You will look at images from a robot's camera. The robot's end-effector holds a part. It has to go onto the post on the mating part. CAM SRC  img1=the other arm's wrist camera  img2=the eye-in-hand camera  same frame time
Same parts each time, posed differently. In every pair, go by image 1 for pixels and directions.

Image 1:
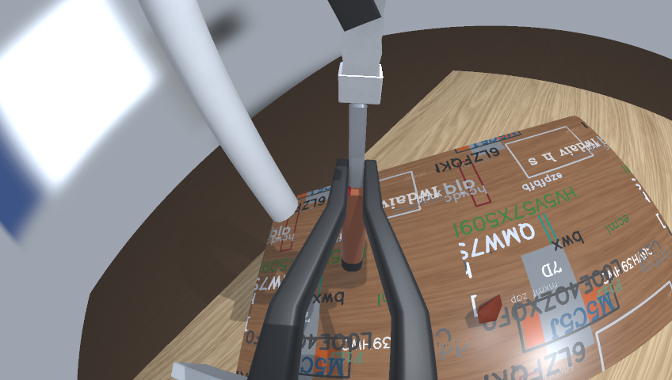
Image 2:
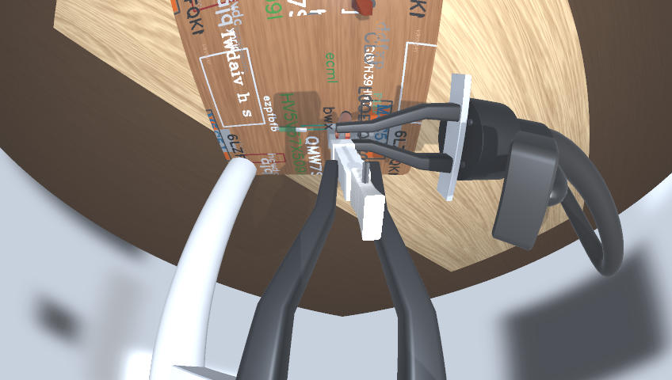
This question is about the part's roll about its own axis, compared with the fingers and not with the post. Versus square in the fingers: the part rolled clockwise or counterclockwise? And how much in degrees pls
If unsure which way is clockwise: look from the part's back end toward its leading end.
counterclockwise, 0.1°
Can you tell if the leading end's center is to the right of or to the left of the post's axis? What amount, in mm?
0 mm
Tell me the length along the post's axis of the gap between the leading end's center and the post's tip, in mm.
4 mm

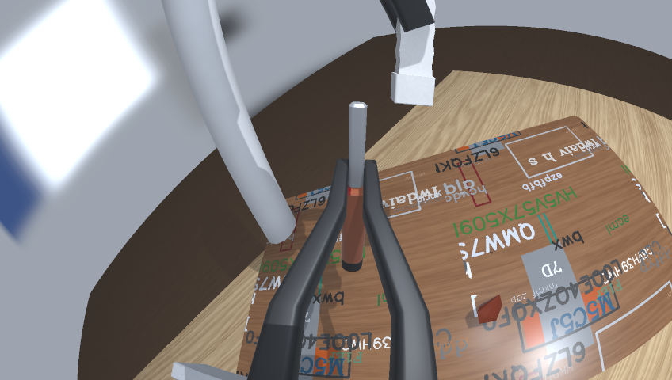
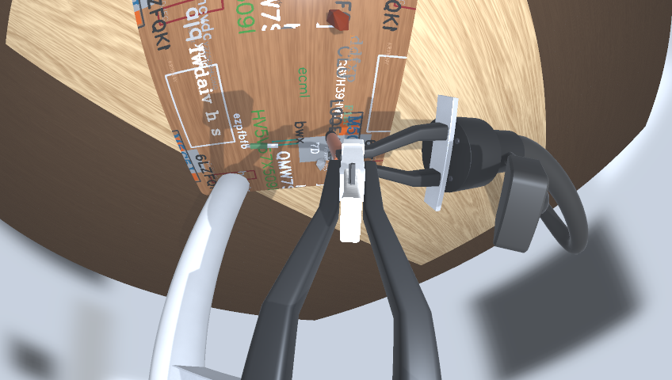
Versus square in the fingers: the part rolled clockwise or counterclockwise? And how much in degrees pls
0.0°
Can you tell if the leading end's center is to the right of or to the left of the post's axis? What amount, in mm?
right, 20 mm
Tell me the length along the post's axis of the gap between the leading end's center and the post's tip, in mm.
1 mm

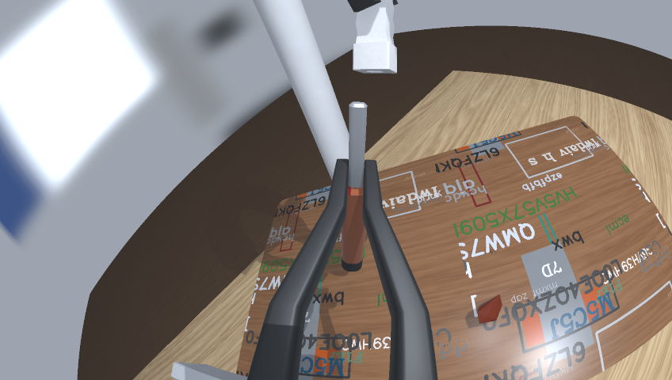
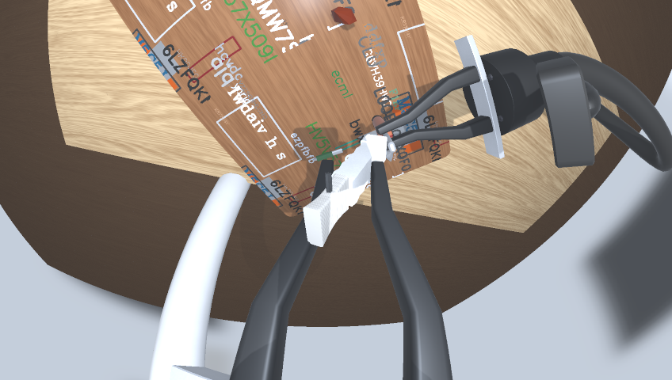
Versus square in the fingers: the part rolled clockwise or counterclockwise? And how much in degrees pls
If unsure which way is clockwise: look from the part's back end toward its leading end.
counterclockwise, 1.7°
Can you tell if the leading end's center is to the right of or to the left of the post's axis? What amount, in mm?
right, 6 mm
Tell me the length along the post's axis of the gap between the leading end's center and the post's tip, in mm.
10 mm

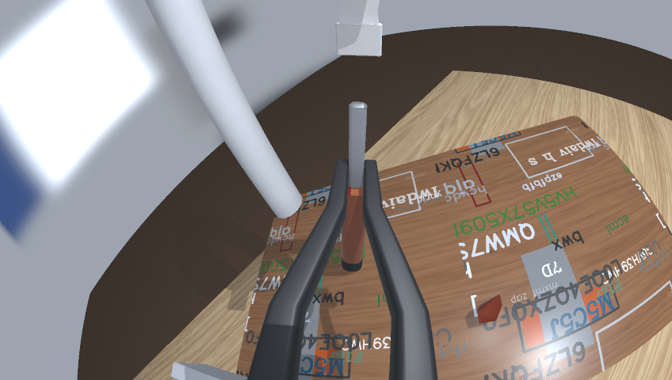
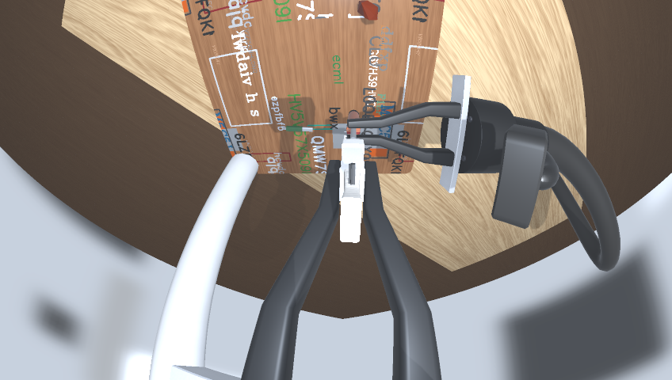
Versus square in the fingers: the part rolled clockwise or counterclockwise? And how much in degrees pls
0.0°
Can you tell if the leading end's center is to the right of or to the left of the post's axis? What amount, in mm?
0 mm
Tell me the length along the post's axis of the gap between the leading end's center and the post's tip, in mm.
19 mm

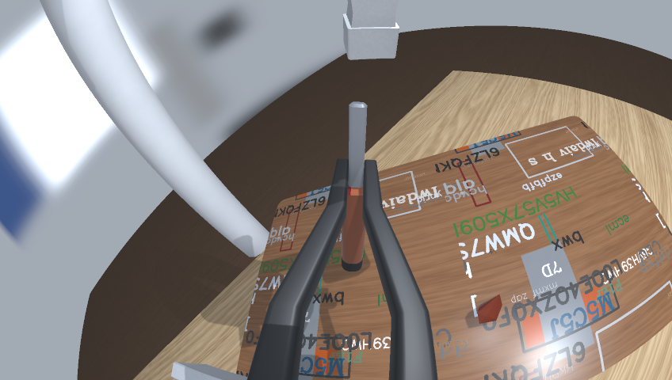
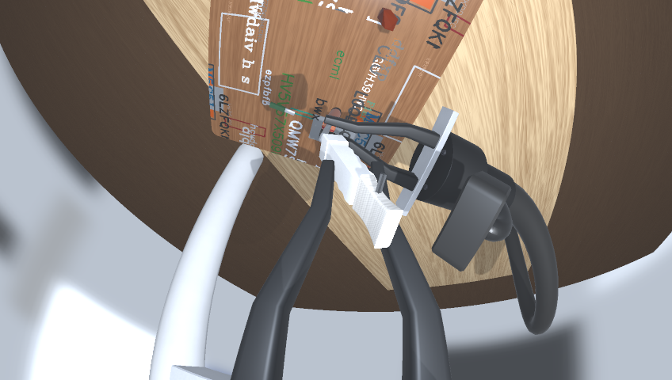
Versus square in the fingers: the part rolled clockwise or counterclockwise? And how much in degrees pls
clockwise, 10.8°
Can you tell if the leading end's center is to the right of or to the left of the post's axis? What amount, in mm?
right, 3 mm
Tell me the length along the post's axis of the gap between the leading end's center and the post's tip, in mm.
22 mm
